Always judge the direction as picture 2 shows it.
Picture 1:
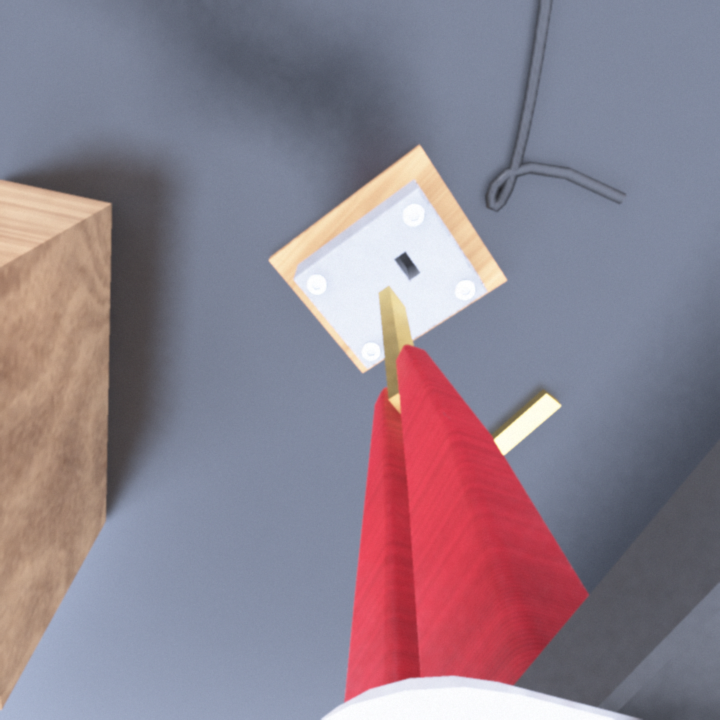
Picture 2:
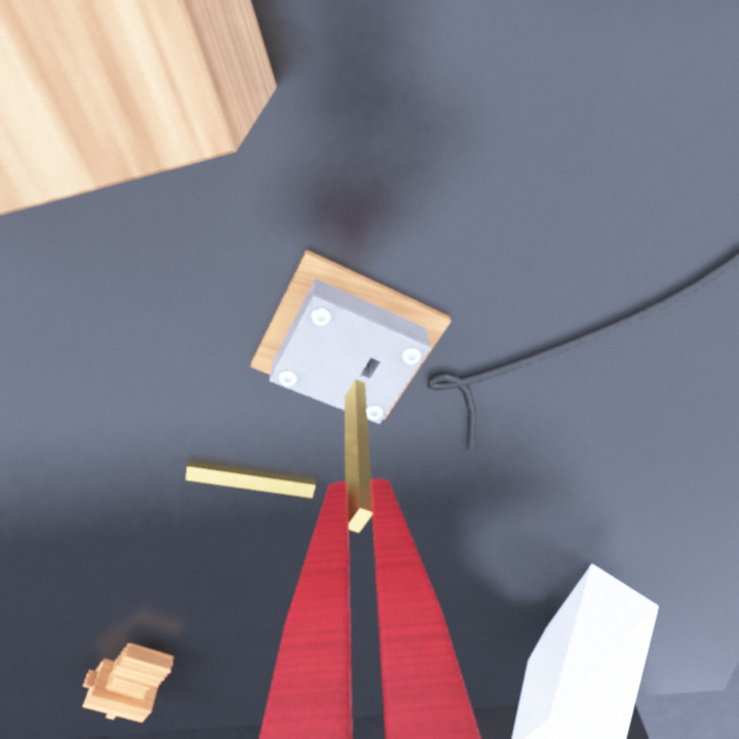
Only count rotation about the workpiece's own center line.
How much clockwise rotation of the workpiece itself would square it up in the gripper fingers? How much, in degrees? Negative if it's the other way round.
-32

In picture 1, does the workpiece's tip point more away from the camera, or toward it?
away
